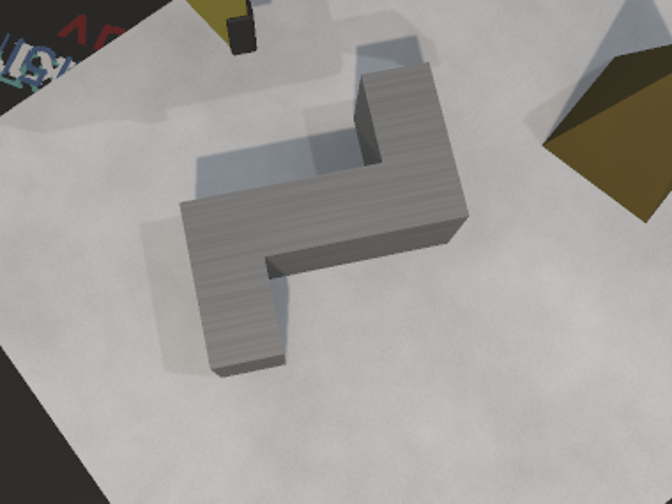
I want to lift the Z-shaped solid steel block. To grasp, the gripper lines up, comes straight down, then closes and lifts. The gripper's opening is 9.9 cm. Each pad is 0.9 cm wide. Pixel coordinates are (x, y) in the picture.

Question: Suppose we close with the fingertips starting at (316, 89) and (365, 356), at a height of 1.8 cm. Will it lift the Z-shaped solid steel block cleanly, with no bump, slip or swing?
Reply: Yes
